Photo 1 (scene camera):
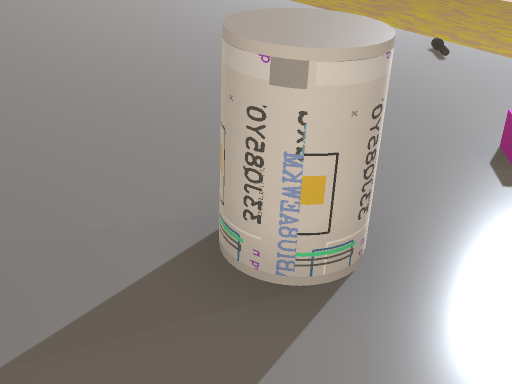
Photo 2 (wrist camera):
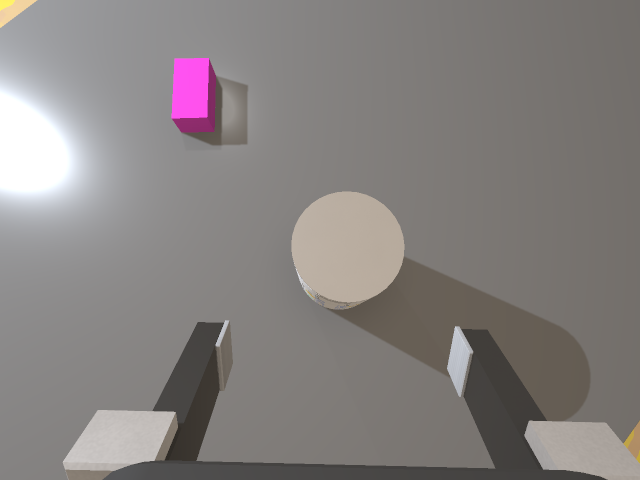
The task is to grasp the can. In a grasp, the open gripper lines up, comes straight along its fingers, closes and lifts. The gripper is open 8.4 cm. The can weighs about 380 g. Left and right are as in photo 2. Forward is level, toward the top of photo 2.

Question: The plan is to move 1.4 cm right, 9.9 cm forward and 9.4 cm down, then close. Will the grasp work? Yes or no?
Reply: No

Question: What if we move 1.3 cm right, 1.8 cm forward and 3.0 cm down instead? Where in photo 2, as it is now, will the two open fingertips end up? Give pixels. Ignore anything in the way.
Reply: (274, 299) and (452, 303)

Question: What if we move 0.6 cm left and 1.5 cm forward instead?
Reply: (218, 302) and (433, 308)

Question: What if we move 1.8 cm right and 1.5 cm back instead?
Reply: (277, 383) and (500, 389)

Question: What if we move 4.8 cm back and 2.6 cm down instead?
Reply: (239, 457) and (437, 461)

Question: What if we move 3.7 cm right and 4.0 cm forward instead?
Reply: (328, 239) and (534, 244)

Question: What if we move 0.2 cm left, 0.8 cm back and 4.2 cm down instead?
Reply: (244, 355) and (417, 360)

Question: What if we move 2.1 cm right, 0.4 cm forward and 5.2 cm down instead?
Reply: (294, 329) and (457, 333)

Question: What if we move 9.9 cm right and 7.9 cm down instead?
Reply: (430, 336) and (573, 340)
